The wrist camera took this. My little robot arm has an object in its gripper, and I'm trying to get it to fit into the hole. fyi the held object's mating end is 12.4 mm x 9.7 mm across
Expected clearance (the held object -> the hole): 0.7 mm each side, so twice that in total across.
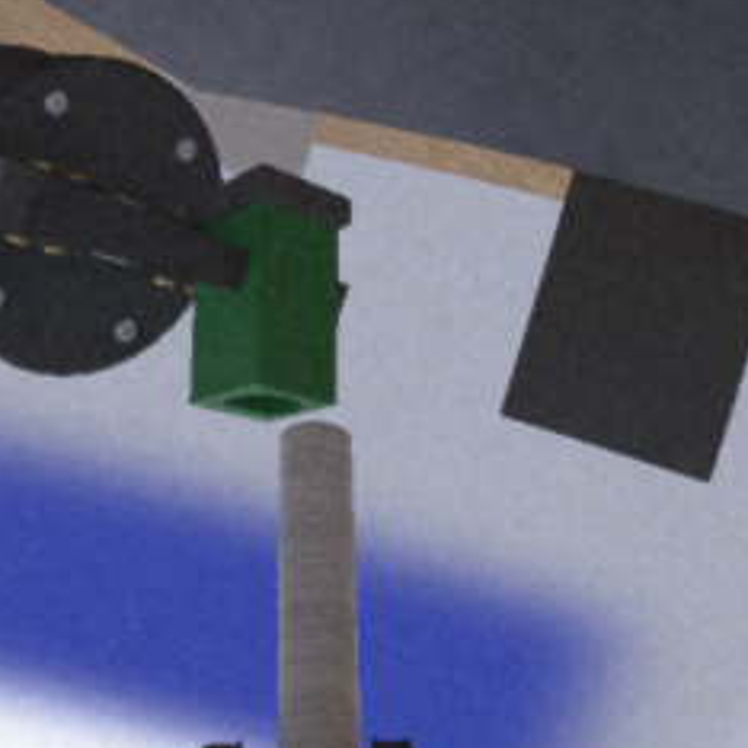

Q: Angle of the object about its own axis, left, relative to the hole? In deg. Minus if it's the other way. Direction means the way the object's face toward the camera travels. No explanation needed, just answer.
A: -18
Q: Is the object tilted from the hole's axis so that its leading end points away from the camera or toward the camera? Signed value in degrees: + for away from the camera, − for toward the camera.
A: 22
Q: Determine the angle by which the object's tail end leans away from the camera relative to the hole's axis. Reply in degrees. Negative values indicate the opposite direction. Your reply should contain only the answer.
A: -22
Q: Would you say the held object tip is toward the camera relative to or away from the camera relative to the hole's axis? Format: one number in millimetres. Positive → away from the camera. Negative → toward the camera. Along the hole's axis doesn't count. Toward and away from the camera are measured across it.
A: -1.1
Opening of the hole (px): (262, 405)
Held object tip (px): (314, 442)
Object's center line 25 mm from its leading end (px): (315, 577)
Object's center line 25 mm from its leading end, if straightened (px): (312, 594)
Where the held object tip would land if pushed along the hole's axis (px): (314, 404)
